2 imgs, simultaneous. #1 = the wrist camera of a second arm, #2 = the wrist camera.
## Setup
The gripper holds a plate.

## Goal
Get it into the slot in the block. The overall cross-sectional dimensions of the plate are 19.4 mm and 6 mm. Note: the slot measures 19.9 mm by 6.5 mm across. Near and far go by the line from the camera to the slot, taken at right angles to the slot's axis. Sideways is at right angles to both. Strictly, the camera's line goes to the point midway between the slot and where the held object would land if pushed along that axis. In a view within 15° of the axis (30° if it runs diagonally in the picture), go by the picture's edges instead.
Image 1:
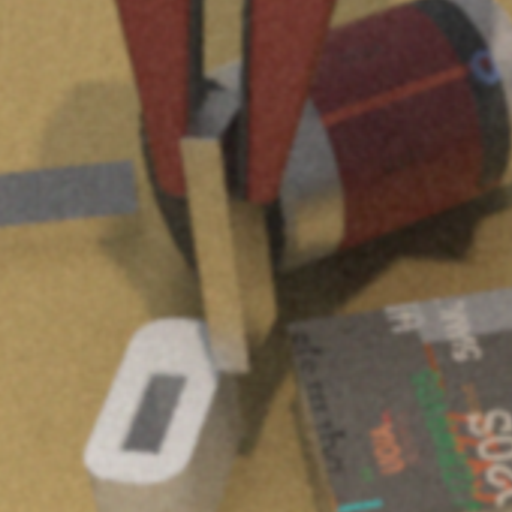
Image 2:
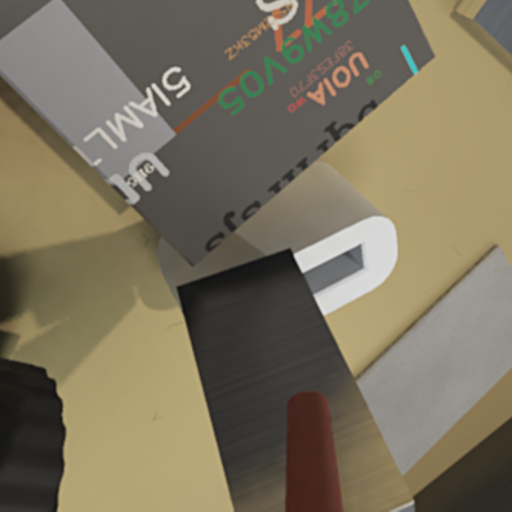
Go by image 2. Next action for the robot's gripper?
Swing the plate's back end 10 deg right, pivoting on its leading end. Shift the plate 11.2 mm right and 16.9 mm away from the camera. Then slide it straight in.
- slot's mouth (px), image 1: (154, 410)
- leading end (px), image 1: (246, 343)
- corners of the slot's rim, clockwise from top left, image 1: (151, 370), (187, 373), (158, 452), (120, 448)
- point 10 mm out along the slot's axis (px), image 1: (146, 365)
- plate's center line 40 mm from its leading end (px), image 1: (216, 121)
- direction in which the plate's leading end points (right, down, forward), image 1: [0.06, 0.77, 0.64]
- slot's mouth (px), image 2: (319, 280)
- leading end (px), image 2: (236, 278)
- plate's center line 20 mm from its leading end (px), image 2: (275, 384)
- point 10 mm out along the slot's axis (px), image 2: (349, 317)
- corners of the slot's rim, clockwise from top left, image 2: (268, 291), (362, 244), (365, 270), (274, 317)
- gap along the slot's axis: 2.9 mm
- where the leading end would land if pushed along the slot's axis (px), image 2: (229, 267)
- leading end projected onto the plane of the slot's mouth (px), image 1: (247, 356)
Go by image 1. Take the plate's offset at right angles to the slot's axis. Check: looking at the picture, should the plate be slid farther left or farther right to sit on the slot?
Farther left
